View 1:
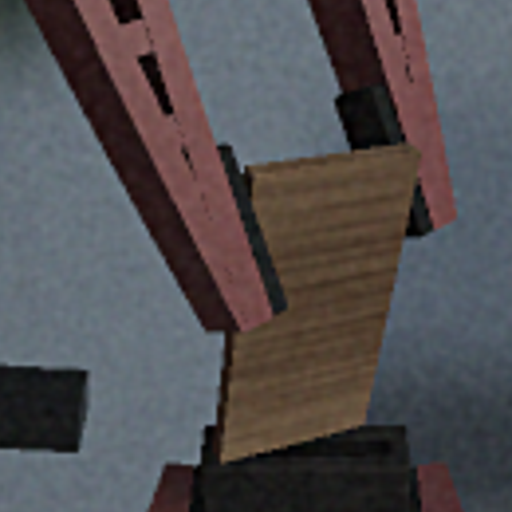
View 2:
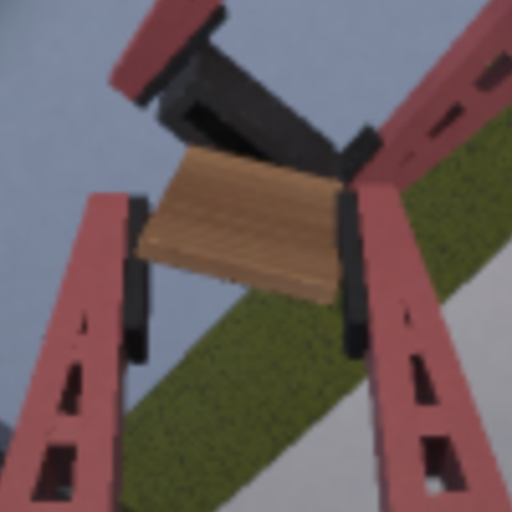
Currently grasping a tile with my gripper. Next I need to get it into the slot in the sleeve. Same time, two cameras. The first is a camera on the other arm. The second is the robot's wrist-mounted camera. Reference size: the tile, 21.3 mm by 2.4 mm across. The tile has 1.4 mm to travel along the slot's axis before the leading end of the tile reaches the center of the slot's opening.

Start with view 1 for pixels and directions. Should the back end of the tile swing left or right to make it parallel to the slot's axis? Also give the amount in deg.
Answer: left, 7°
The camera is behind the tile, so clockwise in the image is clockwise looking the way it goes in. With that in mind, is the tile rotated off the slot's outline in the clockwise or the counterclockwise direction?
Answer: It's rotated off in the counterclockwise direction.
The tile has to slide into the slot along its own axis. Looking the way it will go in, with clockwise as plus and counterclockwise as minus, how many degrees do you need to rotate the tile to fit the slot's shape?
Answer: +28°
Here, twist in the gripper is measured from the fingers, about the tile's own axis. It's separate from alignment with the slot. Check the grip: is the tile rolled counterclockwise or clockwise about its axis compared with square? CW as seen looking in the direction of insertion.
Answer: clockwise
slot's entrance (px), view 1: (305, 446)
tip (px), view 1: (290, 439)
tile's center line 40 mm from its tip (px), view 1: (333, 175)
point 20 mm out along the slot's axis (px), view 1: (305, 326)
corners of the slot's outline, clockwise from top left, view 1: (222, 437), (388, 437), (390, 454), (220, 454)
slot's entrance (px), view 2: (252, 160)
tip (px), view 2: (264, 172)
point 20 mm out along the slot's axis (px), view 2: (255, 214)
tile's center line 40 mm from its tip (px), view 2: (238, 266)
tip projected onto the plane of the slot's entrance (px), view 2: (264, 168)
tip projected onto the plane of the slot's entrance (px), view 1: (290, 446)
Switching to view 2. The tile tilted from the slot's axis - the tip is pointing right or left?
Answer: right
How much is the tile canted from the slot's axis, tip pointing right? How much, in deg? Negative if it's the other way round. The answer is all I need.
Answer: 5
